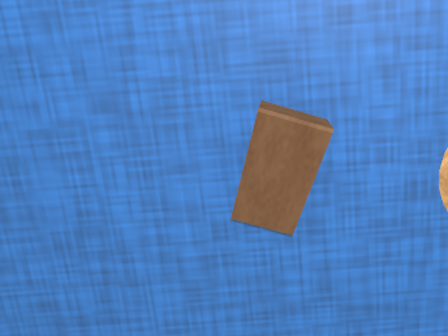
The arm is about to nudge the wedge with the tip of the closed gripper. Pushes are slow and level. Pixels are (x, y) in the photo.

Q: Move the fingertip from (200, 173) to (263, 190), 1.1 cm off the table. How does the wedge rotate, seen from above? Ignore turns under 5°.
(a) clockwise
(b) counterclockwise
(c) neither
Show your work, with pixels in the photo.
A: In the photo, it goes mostly right.
The center of mass is at (282, 157).
The push's line passes below the center of mass.
Pushing right, below the center of mass, turns it counterclockwise.
Answer: b
